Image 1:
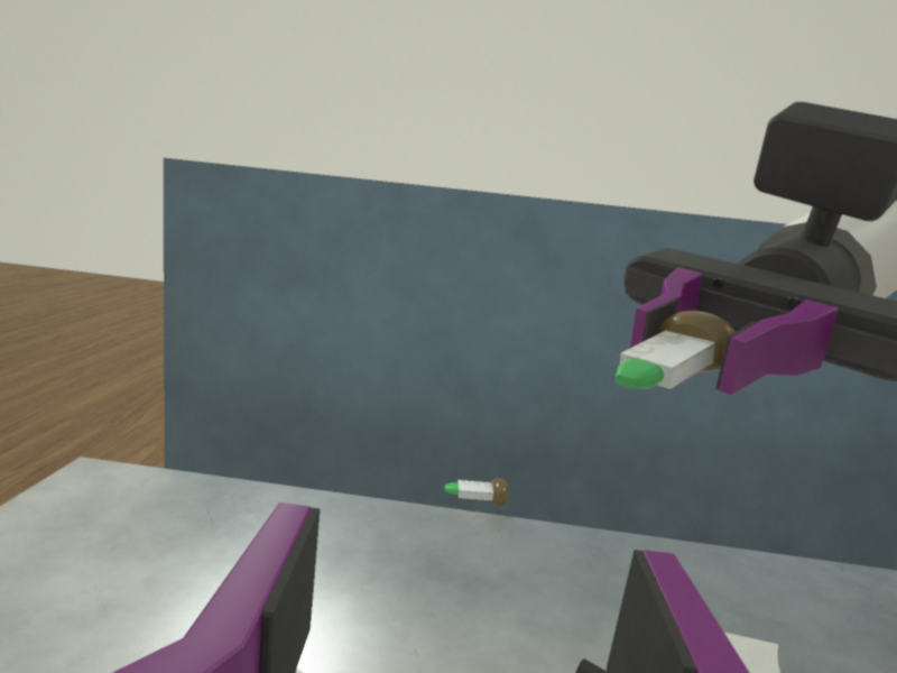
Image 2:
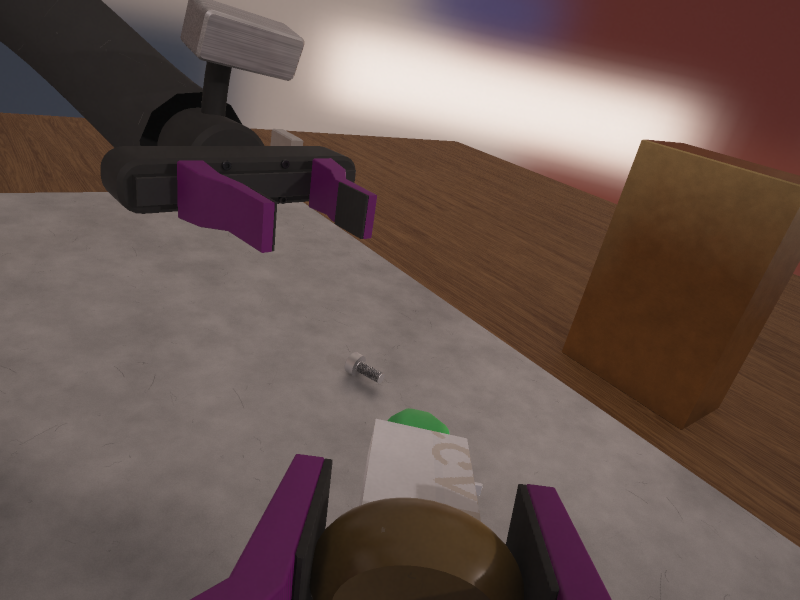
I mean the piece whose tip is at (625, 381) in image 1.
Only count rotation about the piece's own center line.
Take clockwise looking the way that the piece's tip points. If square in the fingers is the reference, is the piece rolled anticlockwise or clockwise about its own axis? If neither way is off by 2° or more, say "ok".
Clockwise
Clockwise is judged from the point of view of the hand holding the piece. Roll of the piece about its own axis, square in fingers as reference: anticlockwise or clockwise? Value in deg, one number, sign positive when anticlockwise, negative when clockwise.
-5
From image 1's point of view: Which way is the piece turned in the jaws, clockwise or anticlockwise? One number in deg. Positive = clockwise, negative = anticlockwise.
-5
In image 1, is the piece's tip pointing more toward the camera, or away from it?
Toward
